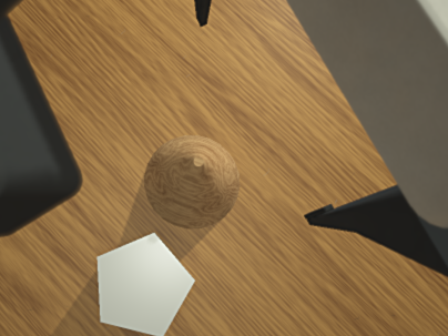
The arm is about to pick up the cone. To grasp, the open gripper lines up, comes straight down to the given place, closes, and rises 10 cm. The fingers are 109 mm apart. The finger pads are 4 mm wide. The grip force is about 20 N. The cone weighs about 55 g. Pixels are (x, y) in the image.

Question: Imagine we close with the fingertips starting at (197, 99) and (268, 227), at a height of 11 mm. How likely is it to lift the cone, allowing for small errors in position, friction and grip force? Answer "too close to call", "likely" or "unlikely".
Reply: unlikely
